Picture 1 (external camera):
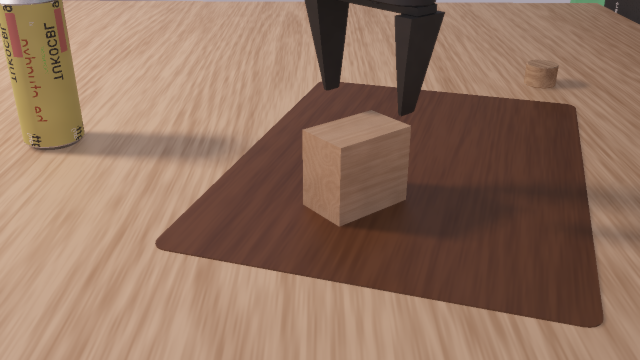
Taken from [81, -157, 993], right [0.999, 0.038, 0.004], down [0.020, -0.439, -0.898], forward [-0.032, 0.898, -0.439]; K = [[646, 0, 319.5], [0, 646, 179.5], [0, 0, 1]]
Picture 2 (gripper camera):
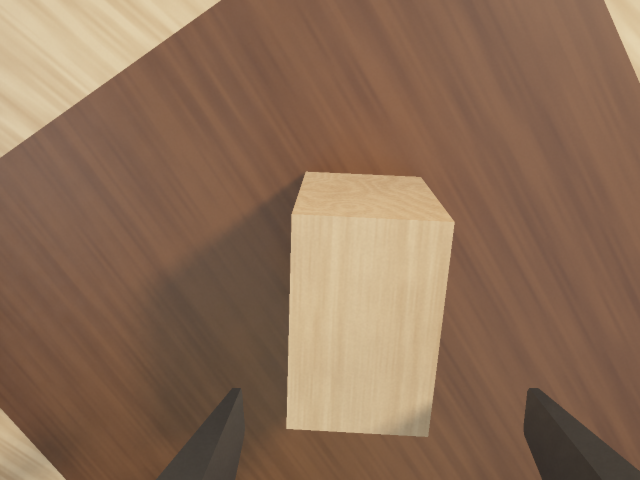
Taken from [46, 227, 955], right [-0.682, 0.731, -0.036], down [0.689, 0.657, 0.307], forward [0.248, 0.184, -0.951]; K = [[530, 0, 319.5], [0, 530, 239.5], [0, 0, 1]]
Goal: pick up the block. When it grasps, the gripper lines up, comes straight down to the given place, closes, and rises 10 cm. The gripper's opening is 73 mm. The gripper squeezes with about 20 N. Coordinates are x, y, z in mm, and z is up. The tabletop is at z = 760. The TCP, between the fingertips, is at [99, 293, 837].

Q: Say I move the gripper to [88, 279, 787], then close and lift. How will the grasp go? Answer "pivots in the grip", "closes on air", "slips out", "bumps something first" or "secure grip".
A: secure grip

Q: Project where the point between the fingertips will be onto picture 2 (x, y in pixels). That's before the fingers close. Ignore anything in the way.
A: [366, 273]
